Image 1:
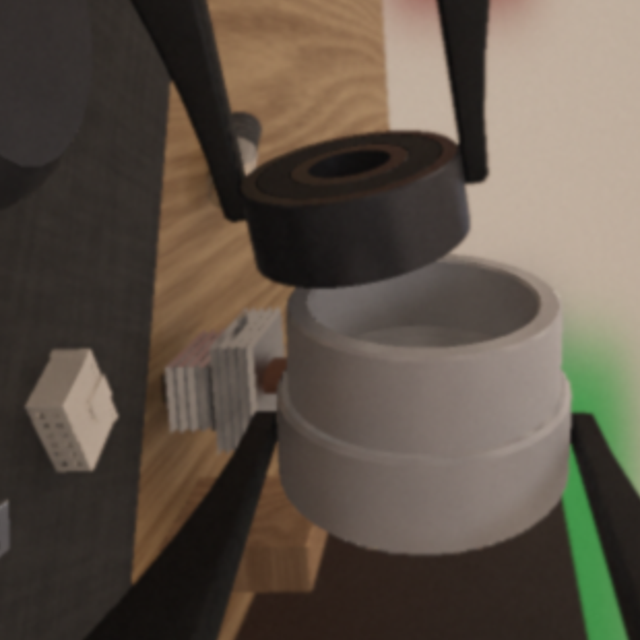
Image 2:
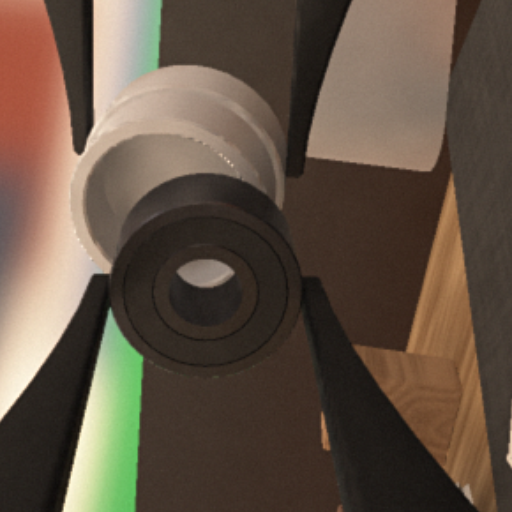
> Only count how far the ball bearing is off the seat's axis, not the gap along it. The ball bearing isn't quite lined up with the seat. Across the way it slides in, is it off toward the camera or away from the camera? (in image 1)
away

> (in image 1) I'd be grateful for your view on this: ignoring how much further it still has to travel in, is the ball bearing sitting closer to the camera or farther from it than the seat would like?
farther

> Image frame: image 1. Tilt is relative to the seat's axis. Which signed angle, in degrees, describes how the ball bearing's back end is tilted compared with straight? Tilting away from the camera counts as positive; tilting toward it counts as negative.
-4°

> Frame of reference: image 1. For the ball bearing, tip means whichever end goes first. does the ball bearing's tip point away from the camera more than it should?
yes

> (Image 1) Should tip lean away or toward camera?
toward

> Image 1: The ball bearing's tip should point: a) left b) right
a

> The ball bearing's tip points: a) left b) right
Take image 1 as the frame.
b

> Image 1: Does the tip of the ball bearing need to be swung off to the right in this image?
No.

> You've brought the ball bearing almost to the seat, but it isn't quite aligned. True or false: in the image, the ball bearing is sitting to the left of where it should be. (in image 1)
True

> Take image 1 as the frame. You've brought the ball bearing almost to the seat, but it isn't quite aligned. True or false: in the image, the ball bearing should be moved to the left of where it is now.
False

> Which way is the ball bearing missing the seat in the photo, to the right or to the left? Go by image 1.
It's missing it to the left.
